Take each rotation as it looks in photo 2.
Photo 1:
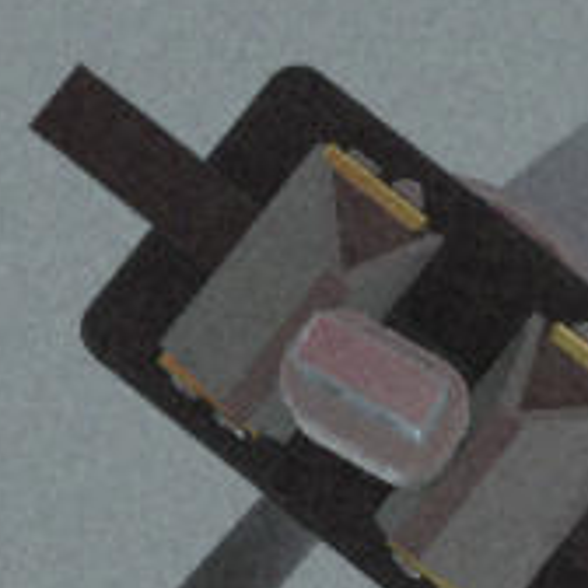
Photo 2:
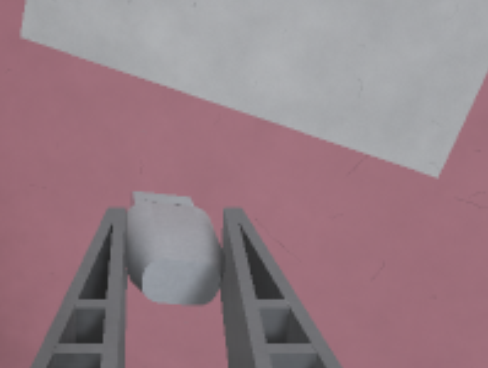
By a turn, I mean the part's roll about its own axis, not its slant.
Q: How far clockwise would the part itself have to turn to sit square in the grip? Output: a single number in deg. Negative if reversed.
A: -9
